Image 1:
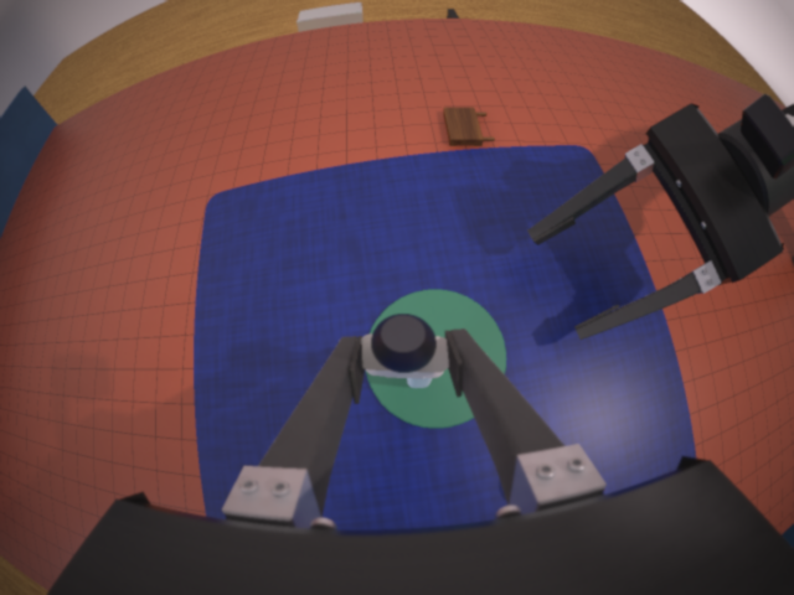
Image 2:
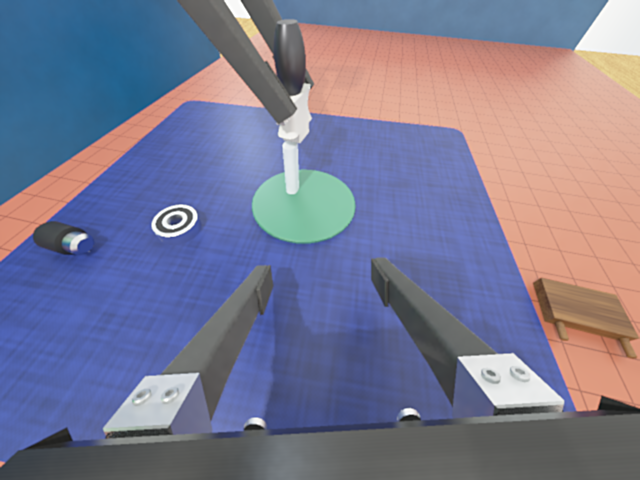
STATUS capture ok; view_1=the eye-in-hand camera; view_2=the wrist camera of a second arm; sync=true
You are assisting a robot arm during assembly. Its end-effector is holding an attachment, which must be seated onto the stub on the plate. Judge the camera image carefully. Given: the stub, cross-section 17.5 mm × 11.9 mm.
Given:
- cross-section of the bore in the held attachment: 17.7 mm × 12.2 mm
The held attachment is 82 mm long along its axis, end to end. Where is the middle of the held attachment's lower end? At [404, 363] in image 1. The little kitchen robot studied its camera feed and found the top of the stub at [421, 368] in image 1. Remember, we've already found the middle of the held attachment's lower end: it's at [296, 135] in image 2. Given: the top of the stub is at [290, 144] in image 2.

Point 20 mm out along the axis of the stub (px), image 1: [422, 362]
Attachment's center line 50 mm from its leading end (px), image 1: [404, 348]
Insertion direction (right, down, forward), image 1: [0.03, 0.35, 0.93]
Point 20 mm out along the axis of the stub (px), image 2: [288, 123]
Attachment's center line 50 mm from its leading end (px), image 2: [291, 75]
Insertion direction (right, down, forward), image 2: [-0.03, 0.62, 0.78]
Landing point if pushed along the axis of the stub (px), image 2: [296, 139]
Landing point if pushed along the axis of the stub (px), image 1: [405, 364]
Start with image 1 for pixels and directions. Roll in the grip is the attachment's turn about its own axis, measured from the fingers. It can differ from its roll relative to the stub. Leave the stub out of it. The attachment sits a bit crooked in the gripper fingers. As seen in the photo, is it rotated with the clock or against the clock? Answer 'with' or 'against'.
with
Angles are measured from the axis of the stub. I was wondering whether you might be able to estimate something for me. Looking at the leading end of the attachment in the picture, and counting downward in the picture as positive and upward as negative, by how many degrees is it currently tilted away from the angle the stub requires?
-3°
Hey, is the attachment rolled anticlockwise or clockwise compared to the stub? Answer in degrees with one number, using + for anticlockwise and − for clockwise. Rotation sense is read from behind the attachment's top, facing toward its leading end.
-6
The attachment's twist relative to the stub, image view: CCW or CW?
CW
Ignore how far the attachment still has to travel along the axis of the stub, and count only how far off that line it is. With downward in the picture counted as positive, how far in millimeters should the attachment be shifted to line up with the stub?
+2.5 mm
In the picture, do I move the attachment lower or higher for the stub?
Move it lower in the picture.
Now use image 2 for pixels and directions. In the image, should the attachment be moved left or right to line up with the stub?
Left
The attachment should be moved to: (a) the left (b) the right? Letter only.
a
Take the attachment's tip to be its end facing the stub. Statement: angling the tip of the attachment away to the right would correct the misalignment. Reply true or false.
false
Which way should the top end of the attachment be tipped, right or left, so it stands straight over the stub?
It should be tipped right.
